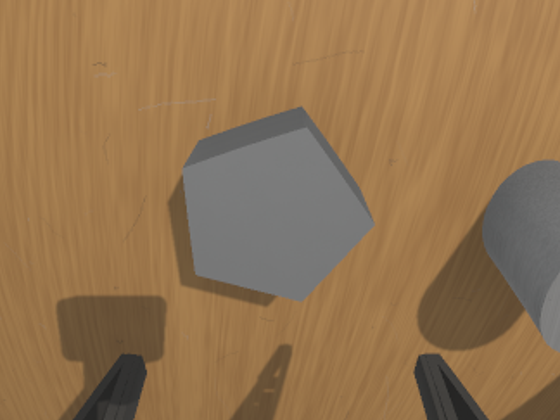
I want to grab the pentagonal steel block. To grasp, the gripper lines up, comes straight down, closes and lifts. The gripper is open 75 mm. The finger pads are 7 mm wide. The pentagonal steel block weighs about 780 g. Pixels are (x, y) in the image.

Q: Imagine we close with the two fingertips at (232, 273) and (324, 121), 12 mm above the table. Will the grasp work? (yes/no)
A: yes
